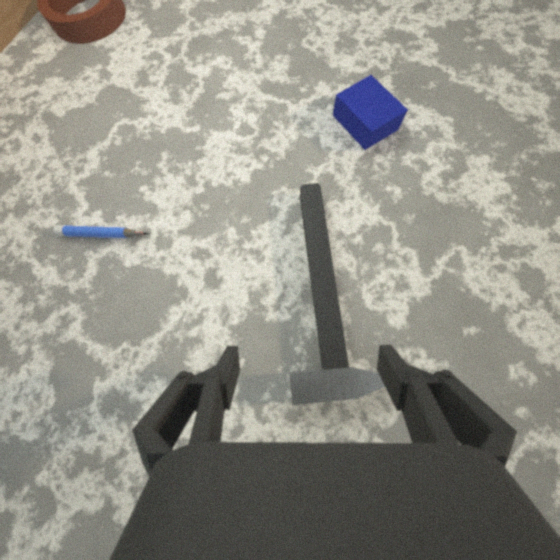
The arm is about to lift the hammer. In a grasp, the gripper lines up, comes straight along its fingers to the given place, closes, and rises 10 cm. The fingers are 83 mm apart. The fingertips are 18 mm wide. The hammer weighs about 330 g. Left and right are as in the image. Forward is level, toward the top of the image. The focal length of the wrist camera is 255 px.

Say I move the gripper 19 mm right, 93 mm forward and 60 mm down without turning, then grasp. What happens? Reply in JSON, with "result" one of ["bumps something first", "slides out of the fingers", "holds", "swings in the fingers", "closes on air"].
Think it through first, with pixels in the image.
Open fingertips: (276, 251) and (367, 249)
Their height above the table: 19 mm
Way in: clear.
The fingers overlap it by 4 mm from their tips.
Width at the pads: 20 mm
Once gripped, the pads press on it about 5° from head-on.
Weight: about 330 g
Center of mass: (332, 368)
That's more twist than the pads can resist.
Answer: {"result": "swings in the fingers"}
